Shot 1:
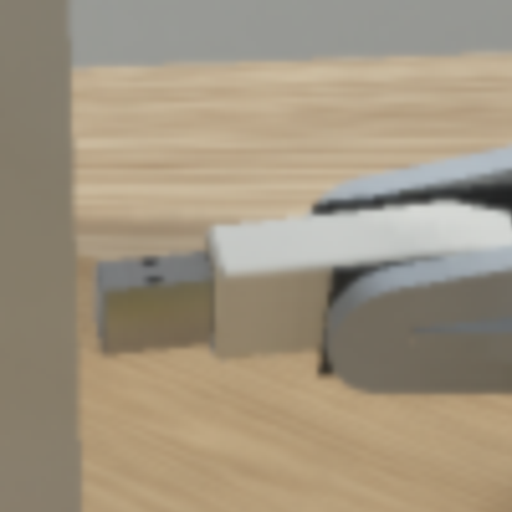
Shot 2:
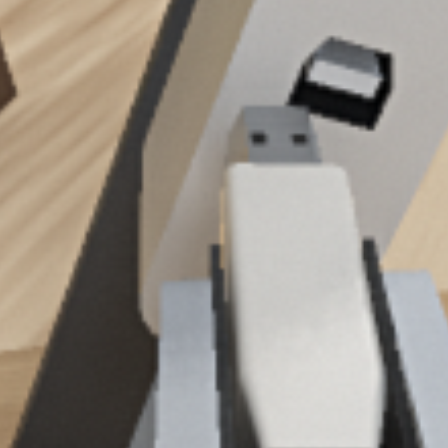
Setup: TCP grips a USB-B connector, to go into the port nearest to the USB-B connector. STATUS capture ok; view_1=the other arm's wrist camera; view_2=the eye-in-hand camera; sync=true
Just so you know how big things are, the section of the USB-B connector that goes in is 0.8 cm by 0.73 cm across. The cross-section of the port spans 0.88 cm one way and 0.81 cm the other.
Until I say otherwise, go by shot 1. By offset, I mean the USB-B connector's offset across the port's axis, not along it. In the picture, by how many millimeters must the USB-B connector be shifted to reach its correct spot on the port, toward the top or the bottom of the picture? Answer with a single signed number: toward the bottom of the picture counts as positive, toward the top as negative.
-7.3 mm

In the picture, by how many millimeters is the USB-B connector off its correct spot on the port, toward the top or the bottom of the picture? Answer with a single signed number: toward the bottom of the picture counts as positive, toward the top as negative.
+7.3 mm

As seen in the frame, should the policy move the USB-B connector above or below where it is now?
Above

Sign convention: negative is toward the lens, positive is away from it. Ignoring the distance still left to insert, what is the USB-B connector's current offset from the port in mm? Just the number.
-3.2

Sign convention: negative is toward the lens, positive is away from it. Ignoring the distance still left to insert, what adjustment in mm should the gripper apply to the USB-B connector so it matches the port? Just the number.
3.2

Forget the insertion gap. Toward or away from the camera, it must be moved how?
Away from the camera
